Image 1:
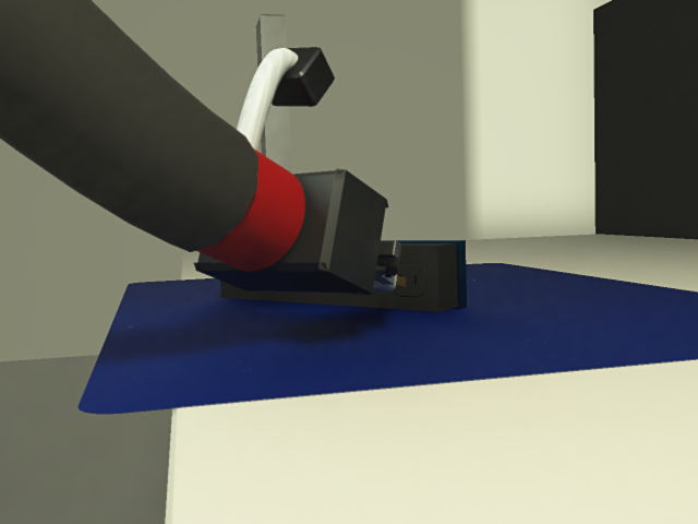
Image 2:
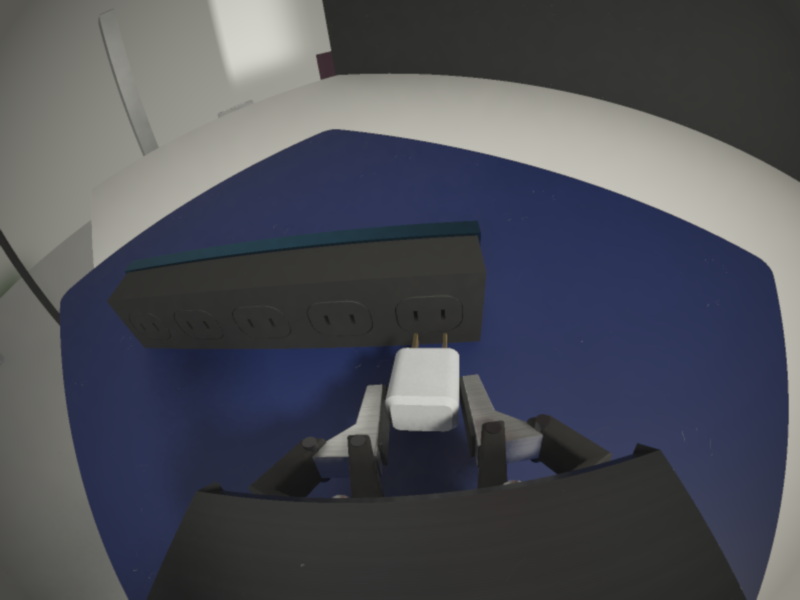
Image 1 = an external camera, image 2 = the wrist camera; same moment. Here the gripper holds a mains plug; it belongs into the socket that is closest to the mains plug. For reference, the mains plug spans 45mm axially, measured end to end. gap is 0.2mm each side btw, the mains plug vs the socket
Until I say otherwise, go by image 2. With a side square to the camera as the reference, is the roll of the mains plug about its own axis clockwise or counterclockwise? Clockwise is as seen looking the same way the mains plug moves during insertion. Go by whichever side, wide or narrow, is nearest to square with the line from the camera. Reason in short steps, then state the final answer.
Across its tip, its midline runs from (414, 338) to (446, 338)
Square to the camera, that would run from (414, 336) to (446, 339)
So it's rolled about 7° counterclockwise
Answer: Counterclockwise
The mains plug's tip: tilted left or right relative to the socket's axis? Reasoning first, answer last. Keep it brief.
Tip at (430, 338)
30 mm back along its center line: (425, 386)
If it were straight, that would be at (432, 398)
The difference has a component of 6.7 px left
At about 2.63 px/mm, that's 6.7 / 2.63 = 2.5 mm
Its back end leans asin(2.5 / 30) = 5° that way, so its tip points right
Answer: Right
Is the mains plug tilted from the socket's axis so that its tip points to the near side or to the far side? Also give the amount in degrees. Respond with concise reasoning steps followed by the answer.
If it were straight, the mains plug would be seen about 51° from end-on
It's seen about 37° from end-on
Its back end leans 51 - 37 = 14° to the near side, so its tip points to the far side
Answer: Far side, 14°
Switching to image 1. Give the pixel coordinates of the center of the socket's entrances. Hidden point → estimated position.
(408, 279)
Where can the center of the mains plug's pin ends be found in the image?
(398, 282)
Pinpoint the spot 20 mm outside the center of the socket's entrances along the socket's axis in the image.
(392, 282)
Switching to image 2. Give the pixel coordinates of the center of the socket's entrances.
(429, 315)
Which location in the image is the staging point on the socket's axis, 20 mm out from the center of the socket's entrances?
(430, 349)
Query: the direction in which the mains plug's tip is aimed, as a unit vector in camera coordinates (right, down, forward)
[0.14, -0.51, 0.85]
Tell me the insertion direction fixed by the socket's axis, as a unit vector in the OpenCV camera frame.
[0.03, -0.71, 0.71]
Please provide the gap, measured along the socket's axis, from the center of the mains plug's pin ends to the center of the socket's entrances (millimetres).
13.1 mm
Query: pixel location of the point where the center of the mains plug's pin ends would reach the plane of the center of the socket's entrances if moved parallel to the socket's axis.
(430, 316)
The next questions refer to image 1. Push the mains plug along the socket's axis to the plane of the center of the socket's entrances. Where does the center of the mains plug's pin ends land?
(408, 280)
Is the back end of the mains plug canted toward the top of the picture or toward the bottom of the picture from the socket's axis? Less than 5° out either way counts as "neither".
Up
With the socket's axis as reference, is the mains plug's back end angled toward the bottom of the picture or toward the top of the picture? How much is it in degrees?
Up, 15°
